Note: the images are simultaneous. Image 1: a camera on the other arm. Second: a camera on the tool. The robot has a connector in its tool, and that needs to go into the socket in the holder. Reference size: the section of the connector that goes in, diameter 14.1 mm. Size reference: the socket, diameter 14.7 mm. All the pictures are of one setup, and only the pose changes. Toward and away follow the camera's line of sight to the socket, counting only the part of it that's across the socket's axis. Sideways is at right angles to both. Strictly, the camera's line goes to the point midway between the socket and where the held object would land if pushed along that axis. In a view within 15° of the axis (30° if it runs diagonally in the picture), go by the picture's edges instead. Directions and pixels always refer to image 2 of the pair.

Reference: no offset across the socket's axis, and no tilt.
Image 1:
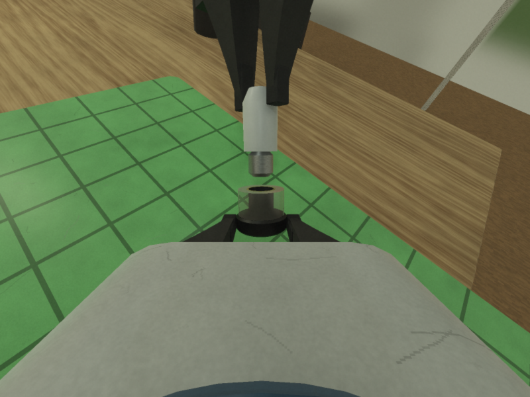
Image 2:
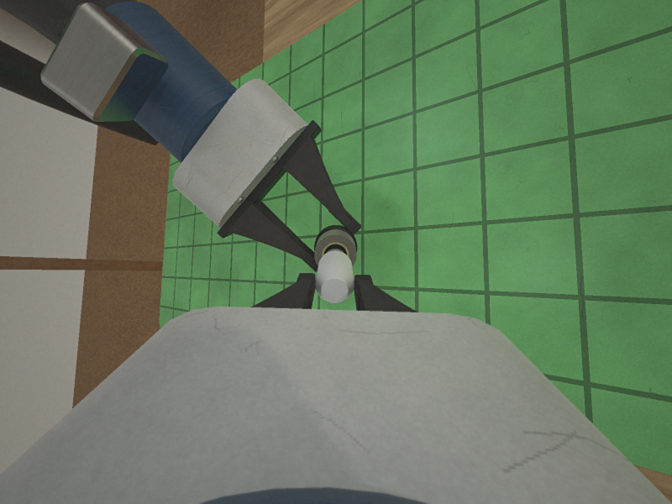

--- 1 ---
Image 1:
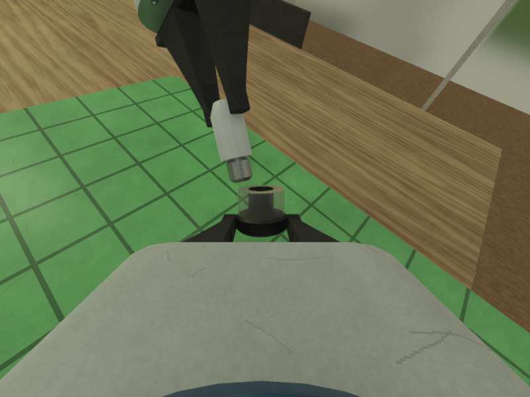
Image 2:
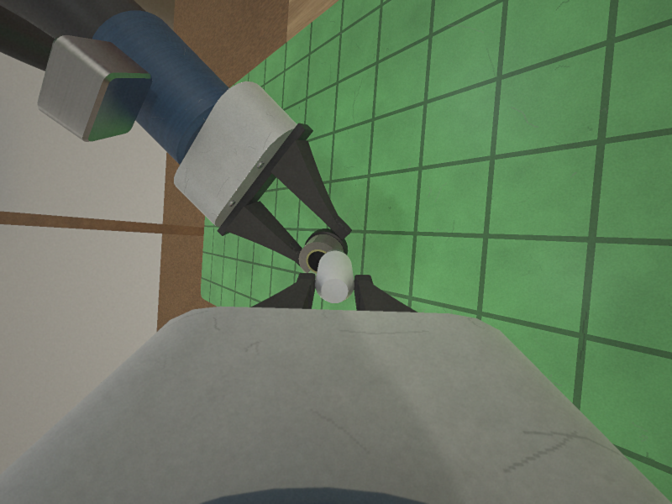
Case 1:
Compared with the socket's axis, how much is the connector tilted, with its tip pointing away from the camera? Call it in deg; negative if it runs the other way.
10

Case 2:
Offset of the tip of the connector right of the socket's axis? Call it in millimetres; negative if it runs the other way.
8.1

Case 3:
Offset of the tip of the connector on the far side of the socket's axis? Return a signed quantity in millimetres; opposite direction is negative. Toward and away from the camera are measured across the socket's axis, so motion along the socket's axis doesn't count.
-9.4

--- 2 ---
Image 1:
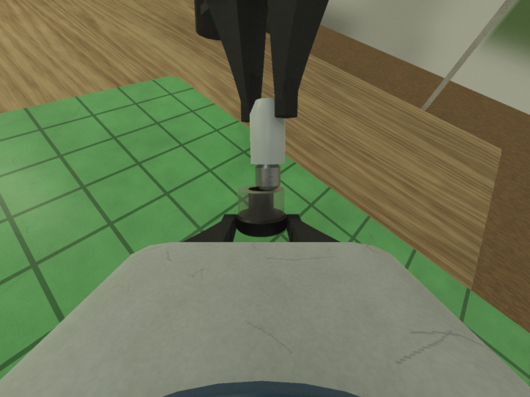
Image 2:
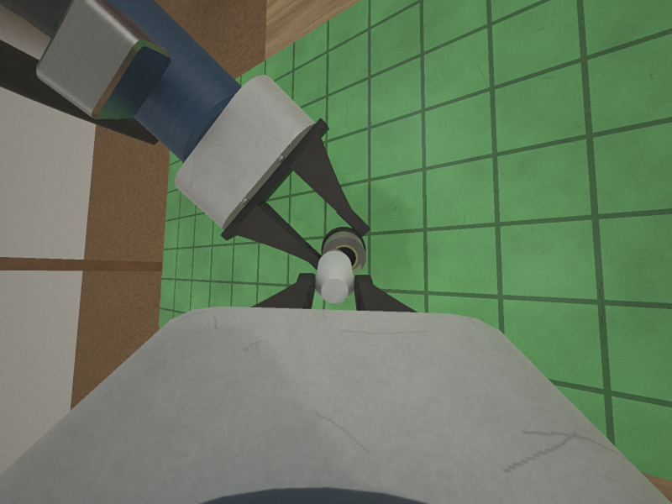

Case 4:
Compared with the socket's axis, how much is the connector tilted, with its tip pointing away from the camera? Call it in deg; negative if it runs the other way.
0

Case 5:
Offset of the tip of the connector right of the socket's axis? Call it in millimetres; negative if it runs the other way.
-5.7

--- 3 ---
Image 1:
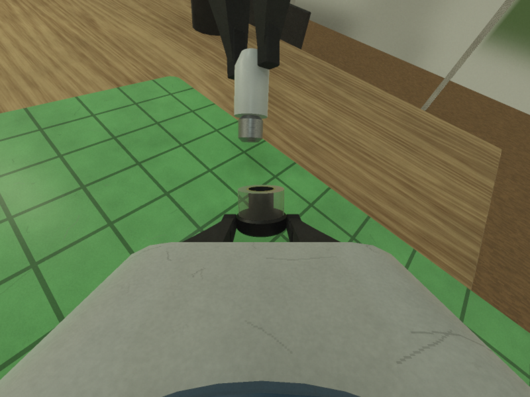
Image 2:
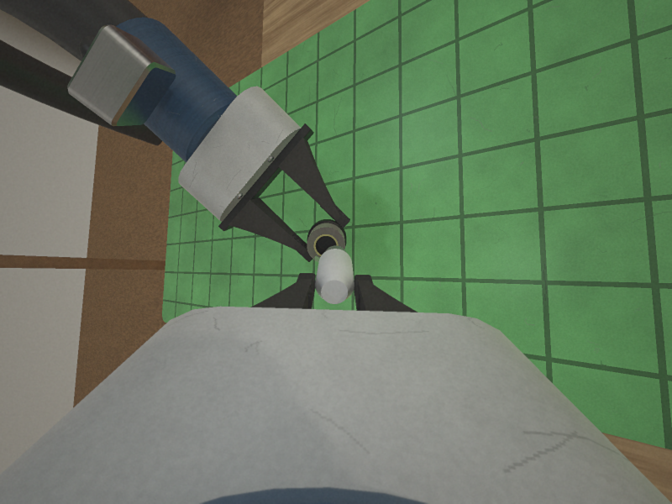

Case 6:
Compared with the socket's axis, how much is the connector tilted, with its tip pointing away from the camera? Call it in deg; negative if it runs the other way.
-3

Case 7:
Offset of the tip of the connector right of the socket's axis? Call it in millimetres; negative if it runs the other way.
6.8

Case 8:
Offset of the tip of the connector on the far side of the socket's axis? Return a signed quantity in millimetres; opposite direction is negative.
-2.1
